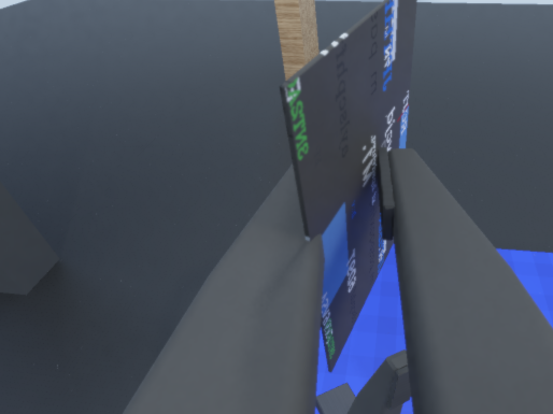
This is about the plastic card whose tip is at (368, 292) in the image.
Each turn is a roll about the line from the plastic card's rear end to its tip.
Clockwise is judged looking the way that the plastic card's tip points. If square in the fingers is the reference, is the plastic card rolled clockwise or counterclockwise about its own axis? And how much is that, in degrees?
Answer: Clockwise, 25 degrees
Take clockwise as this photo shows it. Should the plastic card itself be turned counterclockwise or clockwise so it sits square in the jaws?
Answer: Counterclockwise
